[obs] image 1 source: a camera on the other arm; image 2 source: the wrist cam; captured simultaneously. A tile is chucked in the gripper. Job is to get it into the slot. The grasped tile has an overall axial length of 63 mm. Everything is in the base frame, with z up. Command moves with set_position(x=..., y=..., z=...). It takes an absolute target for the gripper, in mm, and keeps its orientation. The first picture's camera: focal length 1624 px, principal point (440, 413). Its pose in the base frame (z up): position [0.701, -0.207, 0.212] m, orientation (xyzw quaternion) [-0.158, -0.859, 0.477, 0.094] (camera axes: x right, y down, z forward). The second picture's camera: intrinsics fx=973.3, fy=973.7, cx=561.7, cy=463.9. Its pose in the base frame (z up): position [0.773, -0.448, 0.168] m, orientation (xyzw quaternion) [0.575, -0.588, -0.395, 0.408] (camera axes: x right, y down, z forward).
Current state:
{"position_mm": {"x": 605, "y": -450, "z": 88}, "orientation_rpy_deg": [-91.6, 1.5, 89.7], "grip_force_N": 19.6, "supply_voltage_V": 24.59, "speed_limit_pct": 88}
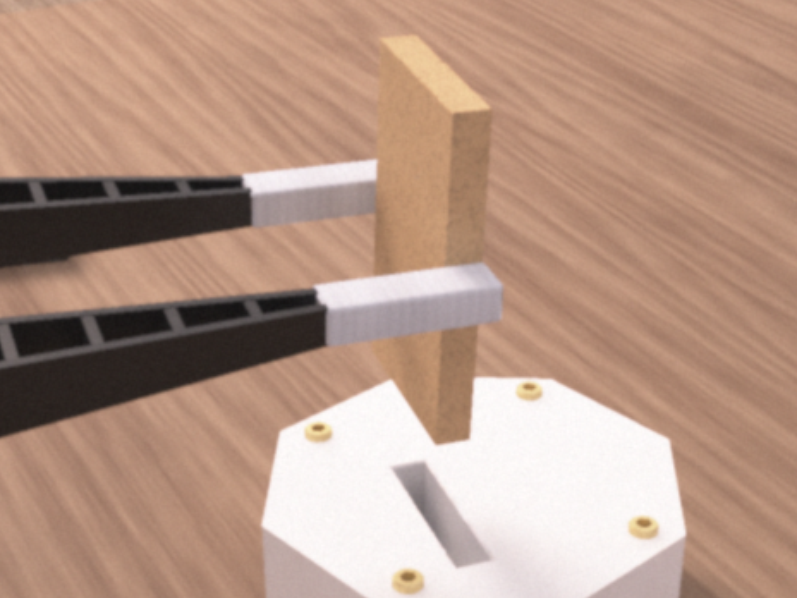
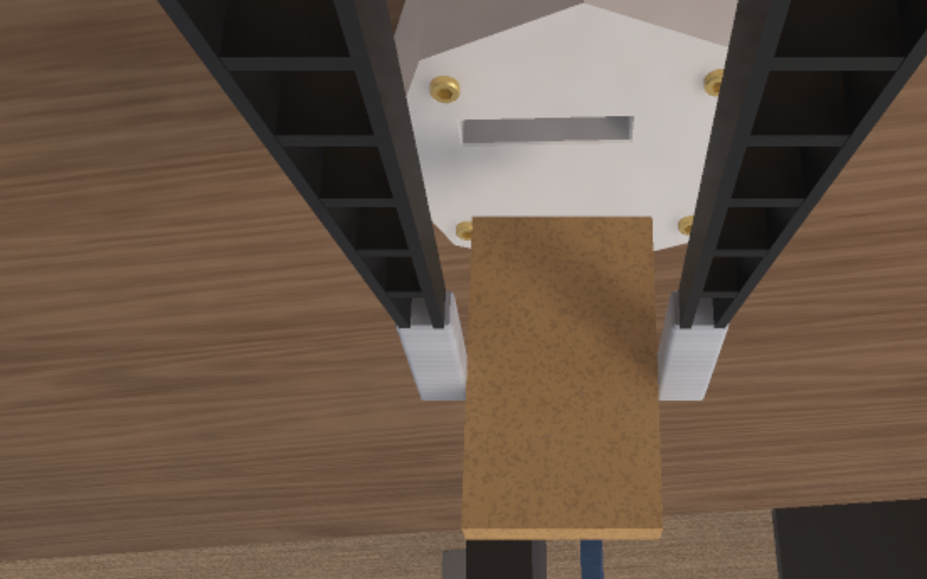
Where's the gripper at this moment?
{"x": 605, "y": -450, "z": 88}
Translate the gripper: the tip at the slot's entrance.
set_position(x=602, y=-447, z=62)
